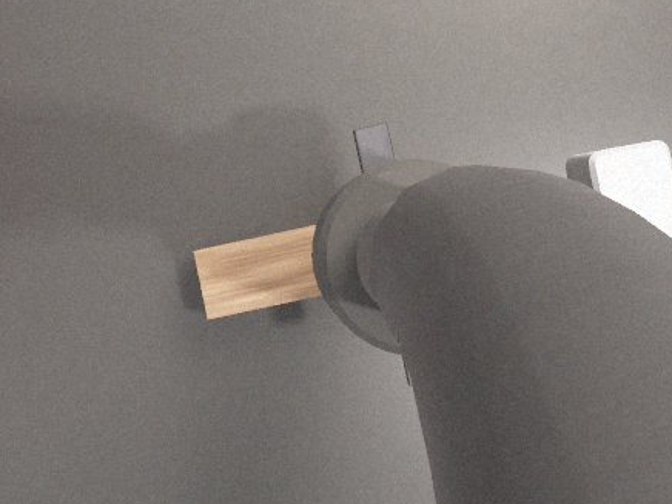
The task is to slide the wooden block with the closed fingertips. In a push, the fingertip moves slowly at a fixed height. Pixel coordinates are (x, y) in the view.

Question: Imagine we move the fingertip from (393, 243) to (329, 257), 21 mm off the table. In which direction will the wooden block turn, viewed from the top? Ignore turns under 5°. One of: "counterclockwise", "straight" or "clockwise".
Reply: straight
